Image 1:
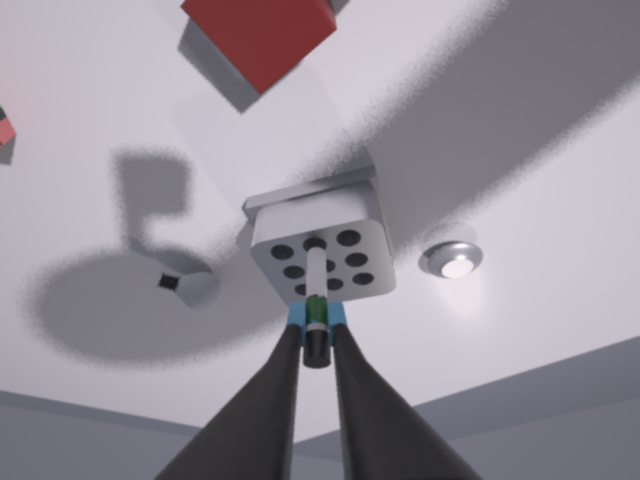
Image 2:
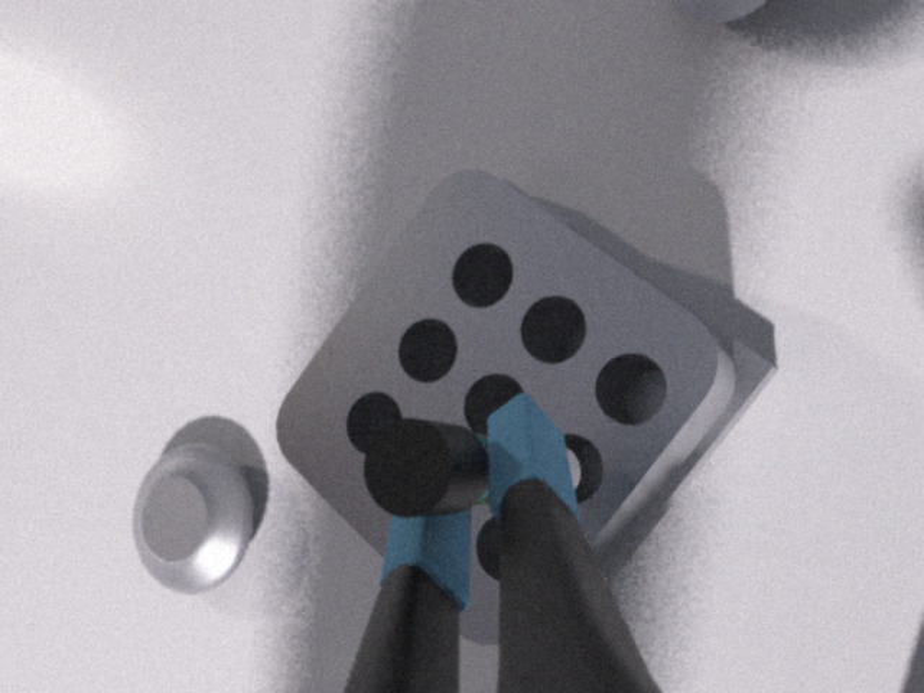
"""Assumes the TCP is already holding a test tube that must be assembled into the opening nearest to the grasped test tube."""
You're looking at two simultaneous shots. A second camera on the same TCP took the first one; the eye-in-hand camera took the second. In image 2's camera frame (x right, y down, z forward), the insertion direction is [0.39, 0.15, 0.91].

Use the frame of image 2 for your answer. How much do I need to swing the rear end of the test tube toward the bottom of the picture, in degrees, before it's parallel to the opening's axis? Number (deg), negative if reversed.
0.0
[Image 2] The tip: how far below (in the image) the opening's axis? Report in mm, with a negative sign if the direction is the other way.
0.6
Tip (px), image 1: (316, 252)
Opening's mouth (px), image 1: (314, 245)
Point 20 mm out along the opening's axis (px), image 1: (314, 274)
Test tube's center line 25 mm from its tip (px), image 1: (316, 290)
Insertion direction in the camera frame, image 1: [-0.01, -0.73, 0.68]
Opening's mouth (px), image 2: (567, 469)
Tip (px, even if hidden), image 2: (555, 472)
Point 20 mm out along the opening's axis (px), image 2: (534, 467)
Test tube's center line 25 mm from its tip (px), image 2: (509, 470)
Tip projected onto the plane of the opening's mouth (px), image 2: (563, 472)
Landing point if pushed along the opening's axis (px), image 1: (316, 245)
